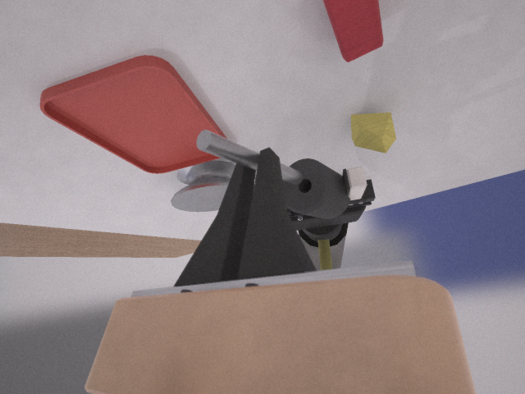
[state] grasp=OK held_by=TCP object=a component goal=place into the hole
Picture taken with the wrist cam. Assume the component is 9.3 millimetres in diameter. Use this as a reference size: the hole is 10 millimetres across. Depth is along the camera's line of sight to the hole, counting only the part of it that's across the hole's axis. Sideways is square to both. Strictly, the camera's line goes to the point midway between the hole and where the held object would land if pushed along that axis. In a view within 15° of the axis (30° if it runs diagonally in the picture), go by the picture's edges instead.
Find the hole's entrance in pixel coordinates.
x=304, y=185
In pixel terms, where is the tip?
x=296, y=177
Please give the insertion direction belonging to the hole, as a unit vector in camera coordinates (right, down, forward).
[0.57, 0.14, 0.81]
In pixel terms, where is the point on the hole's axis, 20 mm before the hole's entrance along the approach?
x=290, y=180
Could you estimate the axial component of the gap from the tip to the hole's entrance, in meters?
0.0110
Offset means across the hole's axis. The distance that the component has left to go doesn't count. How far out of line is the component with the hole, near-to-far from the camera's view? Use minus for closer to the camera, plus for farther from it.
+2.1 mm
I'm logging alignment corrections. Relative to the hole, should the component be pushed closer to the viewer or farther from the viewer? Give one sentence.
It should be pushed closer to the viewer.
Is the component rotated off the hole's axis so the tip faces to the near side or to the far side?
near side
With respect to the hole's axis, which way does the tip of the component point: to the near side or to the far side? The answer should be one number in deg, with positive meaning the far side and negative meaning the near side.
-2
